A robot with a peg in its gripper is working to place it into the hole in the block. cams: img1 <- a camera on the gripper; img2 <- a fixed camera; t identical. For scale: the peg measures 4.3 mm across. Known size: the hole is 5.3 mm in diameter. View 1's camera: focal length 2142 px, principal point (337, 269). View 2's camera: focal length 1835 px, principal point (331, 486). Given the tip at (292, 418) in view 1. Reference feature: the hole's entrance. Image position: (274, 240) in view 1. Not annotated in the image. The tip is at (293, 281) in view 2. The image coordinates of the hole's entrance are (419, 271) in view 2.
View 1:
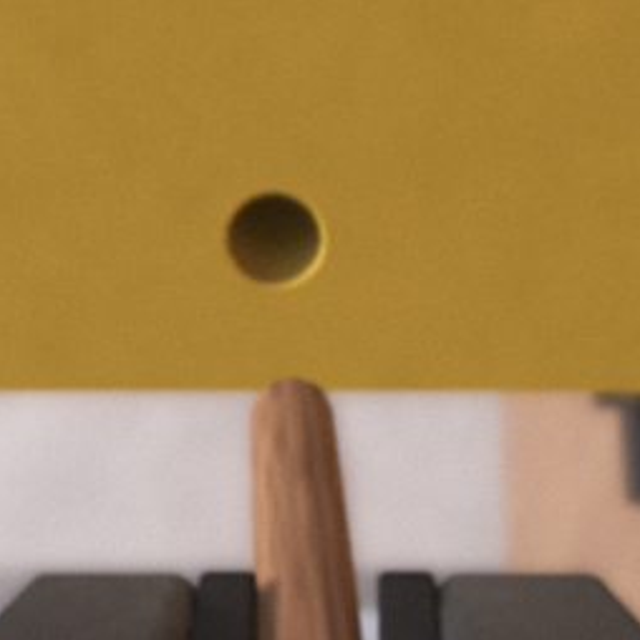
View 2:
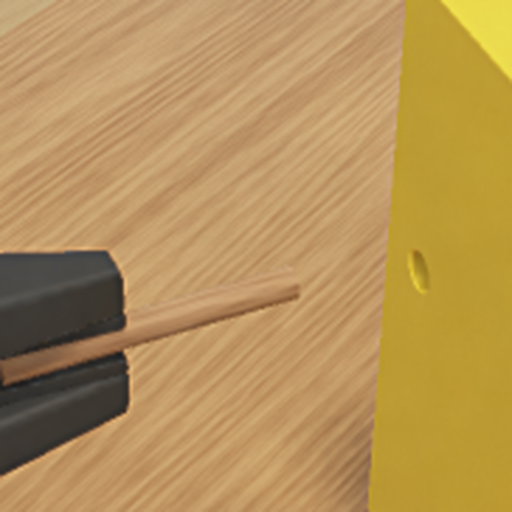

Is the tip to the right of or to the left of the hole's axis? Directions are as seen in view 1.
right
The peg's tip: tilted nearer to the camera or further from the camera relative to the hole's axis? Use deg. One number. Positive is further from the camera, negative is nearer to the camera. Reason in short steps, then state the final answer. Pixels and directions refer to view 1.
Tip at (292, 418)
20 mm back along its center line: (305, 588)
If it were straight, that would be at (282, 590)
The difference has a component of 3.3 px nearer to the camera
At about 22.17 px/mm, that's 3.3 / 22.17 = 0.1 mm
Its rear end leans asin(0.1 / 20) = 0° that way
=> 0
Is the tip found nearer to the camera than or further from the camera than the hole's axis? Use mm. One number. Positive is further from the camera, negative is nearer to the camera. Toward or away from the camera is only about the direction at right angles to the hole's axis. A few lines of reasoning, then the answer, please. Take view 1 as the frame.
View 1: tip at (292, 418), hole at (274, 240)
View 2: tip at (293, 281), hole at (419, 271)
Let g be the gap along the axis, d the offset away from view 1's camera, and s the offset to the right in view 1
s ≈ 1.7 mm
In view 1 it looks 8.8 mm out along the axis: 0.28 g + 0.96 d - 0.02 s = 8.8
In view 2 it looks 15.5 mm out along the axis: 0.93 g + 0.26 d + 0.28 s = 15.5
Solving: g = 14.8 mm, d = 4.9 mm
=> 4.9
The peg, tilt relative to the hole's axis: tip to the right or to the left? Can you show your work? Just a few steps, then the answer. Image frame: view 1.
Tip at (292, 418)
20 mm back along its center line: (305, 588)
If it were straight, that would be at (282, 590)
The difference has a component of 23.3 px to the right
At about 24.22 px/mm, that's 23.3 / 24.22 = 1.0 mm
Its rear end leans asin(1.0 / 20) = 3° that way, so its tip points to the left
=> left
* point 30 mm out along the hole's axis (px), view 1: (254, 432)
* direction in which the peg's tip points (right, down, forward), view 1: [-0.05, -0.28, 0.96]
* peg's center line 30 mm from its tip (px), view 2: (63, 348)
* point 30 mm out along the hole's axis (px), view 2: (194, 327)
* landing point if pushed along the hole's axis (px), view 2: (401, 255)
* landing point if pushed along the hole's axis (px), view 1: (297, 326)
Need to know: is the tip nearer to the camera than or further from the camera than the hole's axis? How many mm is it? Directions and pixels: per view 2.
further, 4.6 mm
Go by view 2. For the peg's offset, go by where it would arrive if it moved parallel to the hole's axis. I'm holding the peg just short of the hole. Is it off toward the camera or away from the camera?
It's off away from the camera.
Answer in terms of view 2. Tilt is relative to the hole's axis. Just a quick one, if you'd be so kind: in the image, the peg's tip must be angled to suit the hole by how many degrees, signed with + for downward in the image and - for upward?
+2°
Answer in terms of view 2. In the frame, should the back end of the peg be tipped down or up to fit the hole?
up
